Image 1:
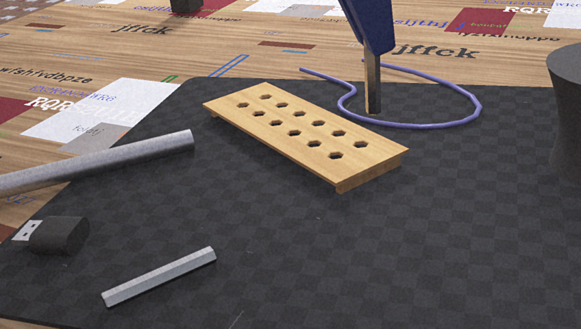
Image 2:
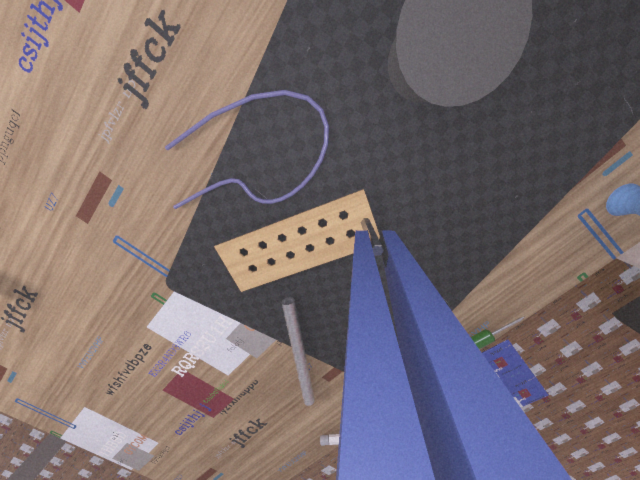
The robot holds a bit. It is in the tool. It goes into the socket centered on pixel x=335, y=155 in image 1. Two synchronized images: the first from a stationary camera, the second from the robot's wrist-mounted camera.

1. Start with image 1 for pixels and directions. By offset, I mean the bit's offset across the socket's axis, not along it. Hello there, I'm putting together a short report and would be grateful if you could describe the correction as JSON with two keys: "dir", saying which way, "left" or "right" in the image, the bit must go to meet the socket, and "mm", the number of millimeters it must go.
{"dir": "left", "mm": 17.9}

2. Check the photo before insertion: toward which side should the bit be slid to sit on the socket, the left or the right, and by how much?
The left, 17.9 mm

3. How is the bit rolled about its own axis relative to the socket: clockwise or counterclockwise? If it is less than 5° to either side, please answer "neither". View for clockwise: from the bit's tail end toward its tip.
Clockwise

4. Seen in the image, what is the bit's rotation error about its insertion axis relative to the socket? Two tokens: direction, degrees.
clockwise 22

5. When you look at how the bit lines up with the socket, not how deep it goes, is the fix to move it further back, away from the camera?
Yes

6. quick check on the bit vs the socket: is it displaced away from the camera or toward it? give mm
toward the camera, 1.8 mm

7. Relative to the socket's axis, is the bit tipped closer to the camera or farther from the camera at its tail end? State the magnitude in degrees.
0°
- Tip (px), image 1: (373, 112)
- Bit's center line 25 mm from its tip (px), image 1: (372, 58)
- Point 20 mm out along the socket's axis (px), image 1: (333, 116)
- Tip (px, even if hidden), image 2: (365, 222)
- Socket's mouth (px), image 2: (350, 234)
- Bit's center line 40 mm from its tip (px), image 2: (376, 248)
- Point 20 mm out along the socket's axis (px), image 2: (353, 244)
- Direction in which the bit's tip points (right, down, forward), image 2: [0.02, -0.37, 0.93]
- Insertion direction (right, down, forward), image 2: [0.02, -0.37, 0.93]
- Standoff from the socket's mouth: 21.6 mm
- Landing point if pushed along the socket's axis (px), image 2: (361, 212)
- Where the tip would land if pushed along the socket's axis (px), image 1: (374, 155)

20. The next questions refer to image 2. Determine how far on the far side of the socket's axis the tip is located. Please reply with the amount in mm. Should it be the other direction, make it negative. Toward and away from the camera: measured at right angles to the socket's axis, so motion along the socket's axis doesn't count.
-13.3

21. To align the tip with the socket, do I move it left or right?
Left

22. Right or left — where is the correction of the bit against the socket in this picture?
Left
